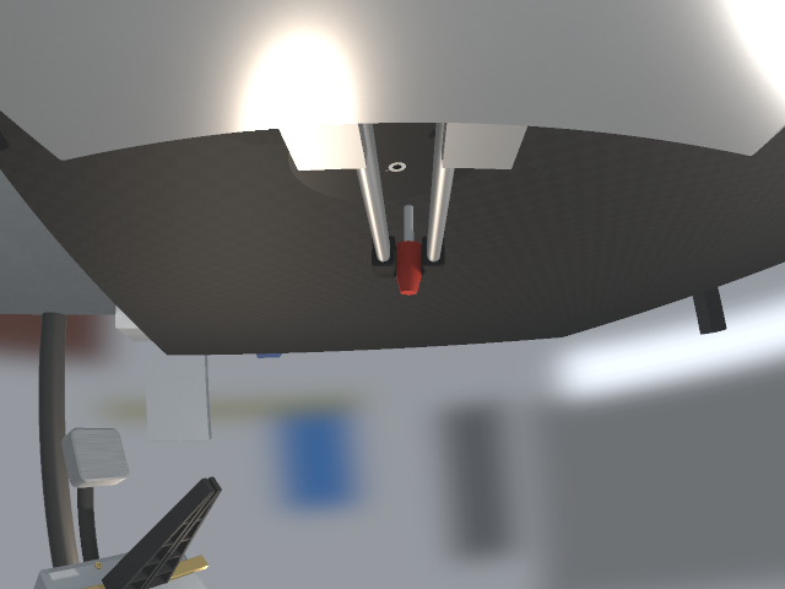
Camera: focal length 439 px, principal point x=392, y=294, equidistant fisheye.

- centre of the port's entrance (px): x=397, y=166
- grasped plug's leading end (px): x=408, y=206
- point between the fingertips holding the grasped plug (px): x=408, y=264
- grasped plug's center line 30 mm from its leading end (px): x=408, y=273
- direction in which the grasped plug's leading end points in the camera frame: [0.01, -0.97, 0.25]
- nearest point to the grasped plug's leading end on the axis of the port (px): x=402, y=206
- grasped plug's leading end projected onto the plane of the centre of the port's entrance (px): x=403, y=166
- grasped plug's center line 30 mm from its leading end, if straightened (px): x=417, y=272
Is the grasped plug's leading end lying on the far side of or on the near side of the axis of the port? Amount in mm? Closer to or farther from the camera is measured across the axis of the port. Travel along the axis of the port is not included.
near side, 0.2 mm
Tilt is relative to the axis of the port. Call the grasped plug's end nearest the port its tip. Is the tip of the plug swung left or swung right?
It's swung right.
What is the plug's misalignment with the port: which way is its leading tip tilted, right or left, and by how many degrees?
Right, 6.5 degrees
